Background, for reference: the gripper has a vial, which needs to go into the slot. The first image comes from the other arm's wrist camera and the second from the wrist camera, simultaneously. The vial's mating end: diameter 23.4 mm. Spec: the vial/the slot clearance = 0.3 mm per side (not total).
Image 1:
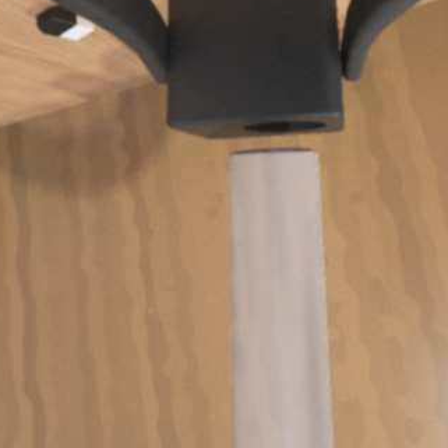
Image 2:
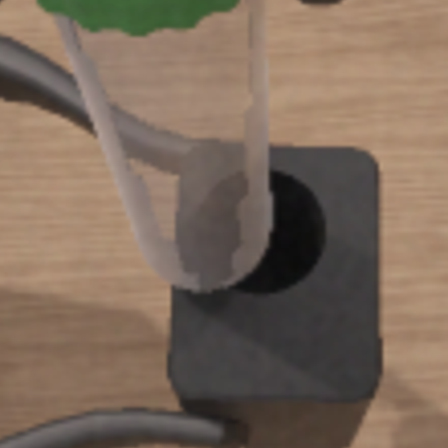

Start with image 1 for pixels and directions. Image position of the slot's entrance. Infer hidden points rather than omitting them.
(285, 127)
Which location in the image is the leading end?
(273, 151)
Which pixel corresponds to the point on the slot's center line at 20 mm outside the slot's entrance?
(288, 198)
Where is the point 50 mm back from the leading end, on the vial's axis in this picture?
(279, 360)
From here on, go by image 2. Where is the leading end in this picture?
(203, 227)
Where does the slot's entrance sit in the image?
(260, 230)
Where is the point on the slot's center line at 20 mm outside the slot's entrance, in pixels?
(259, 194)
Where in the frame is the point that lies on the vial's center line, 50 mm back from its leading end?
(183, 117)
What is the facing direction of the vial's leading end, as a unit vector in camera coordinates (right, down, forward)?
[-0.01, 0.39, 0.92]
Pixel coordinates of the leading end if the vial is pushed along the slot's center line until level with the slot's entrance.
(205, 239)
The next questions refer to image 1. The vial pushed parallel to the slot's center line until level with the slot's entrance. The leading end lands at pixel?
(272, 123)
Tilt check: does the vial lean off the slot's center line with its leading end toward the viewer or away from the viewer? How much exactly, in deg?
0°
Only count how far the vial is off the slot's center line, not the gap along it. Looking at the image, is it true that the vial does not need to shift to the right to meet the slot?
No
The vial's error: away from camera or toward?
Toward the camera.
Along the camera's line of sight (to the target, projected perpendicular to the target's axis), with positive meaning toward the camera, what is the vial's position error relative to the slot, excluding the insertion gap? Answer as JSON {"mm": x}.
{"mm": 9}
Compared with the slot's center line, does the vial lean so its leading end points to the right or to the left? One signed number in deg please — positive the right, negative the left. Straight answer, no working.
0
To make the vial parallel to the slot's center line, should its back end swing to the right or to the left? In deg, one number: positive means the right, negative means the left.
0
